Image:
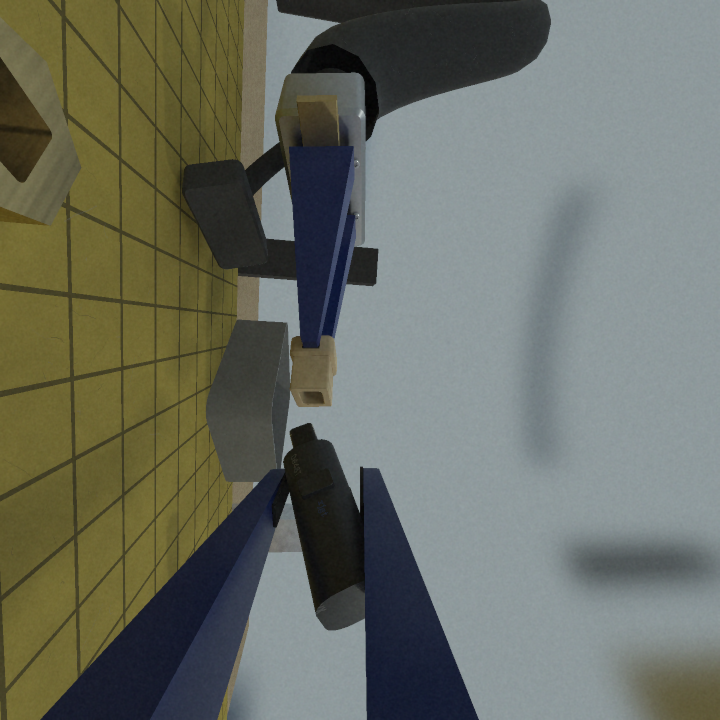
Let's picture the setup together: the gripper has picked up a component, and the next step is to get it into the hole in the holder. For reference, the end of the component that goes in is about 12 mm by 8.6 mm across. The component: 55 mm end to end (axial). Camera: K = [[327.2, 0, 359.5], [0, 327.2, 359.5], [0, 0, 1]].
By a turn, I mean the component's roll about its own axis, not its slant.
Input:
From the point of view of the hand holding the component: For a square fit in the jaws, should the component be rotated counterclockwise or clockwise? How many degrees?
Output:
clockwise, 8°

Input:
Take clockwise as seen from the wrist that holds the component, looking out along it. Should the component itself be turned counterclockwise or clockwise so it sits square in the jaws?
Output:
clockwise

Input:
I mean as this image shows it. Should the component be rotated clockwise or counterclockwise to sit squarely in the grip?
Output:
clockwise
